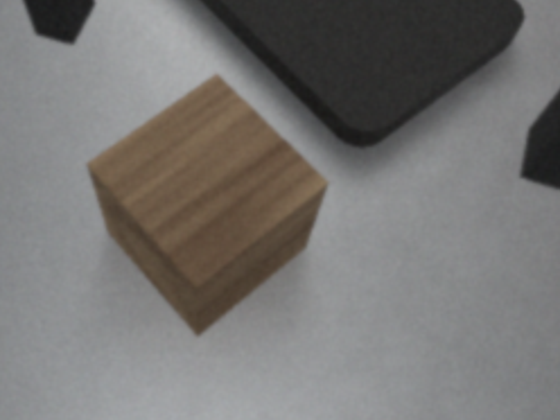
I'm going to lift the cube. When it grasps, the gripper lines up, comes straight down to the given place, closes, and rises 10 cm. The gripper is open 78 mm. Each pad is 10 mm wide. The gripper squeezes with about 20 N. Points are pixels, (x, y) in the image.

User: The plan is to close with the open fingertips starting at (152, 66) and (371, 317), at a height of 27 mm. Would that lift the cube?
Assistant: Yes
